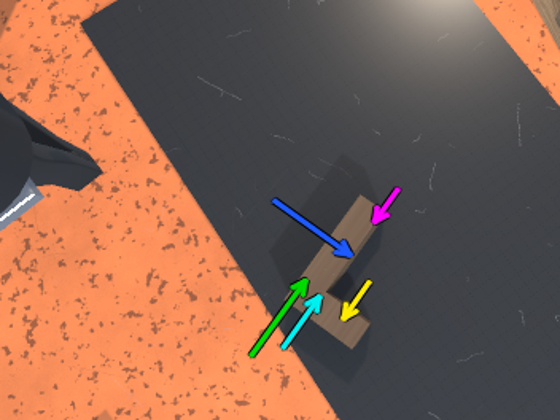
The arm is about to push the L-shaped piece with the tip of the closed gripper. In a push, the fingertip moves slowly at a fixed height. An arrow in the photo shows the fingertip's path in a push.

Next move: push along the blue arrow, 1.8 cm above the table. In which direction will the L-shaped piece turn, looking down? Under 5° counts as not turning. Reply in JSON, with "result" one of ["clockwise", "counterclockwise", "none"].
{"result": "clockwise"}
